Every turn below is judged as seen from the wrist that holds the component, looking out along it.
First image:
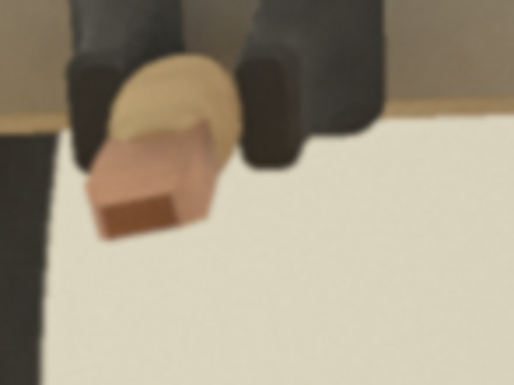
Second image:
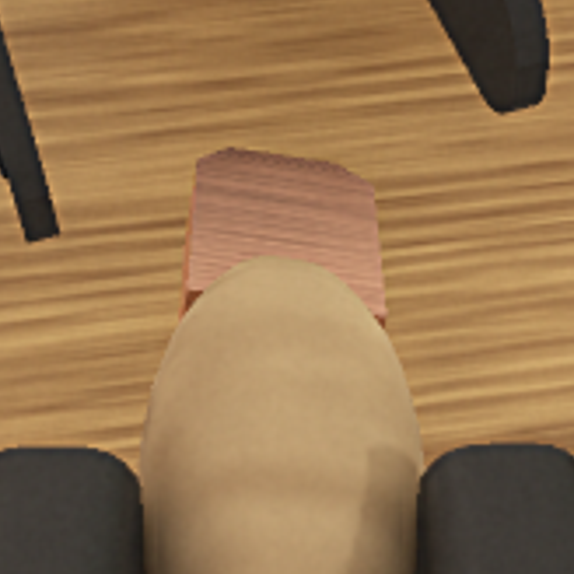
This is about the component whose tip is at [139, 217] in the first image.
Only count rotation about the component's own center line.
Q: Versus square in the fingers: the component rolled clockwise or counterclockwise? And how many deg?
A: clockwise, 9.9°
